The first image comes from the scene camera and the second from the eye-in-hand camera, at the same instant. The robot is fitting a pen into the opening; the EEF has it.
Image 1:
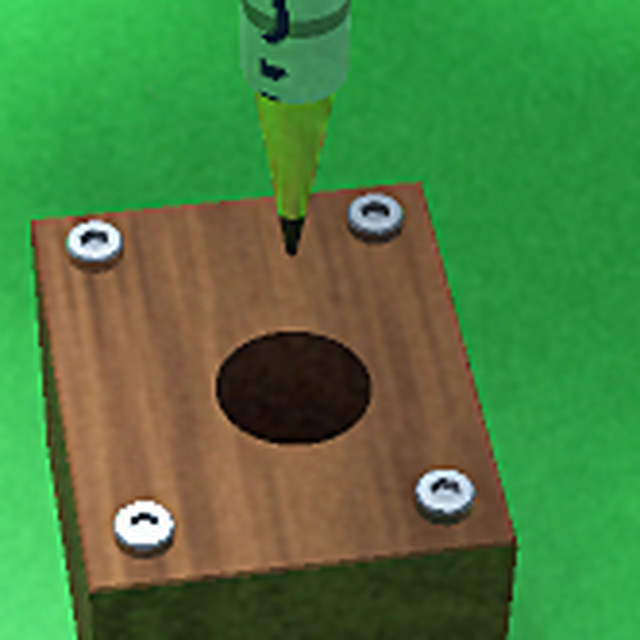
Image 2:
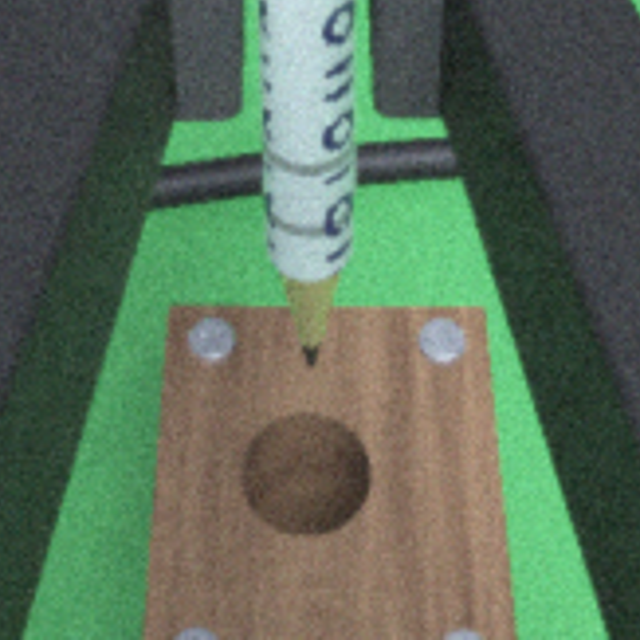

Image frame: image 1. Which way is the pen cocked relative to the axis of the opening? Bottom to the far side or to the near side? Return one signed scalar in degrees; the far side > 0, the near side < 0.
0
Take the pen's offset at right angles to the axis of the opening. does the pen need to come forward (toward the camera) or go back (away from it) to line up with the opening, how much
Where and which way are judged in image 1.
back, 1 mm
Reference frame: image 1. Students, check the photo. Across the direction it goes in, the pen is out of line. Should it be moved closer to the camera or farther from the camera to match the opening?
Farther
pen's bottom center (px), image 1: (291, 252)
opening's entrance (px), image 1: (293, 387)
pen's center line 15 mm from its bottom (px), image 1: (294, 114)
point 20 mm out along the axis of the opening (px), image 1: (297, 220)
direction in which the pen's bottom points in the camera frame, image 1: [-0.02, 0.56, 0.83]
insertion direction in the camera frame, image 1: [-0.02, 0.56, 0.83]
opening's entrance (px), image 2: (306, 472)
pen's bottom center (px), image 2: (311, 364)
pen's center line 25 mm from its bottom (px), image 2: (309, 207)
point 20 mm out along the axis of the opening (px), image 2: (304, 363)
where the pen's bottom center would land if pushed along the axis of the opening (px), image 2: (312, 461)
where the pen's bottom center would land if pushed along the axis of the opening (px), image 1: (288, 399)
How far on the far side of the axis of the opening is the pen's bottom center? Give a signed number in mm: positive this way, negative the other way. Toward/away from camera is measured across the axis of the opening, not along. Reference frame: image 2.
1
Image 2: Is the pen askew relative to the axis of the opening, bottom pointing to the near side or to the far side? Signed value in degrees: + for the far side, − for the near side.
0
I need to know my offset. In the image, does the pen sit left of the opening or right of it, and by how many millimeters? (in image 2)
Right of it, 1 mm
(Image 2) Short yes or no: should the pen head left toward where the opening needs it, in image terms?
Yes
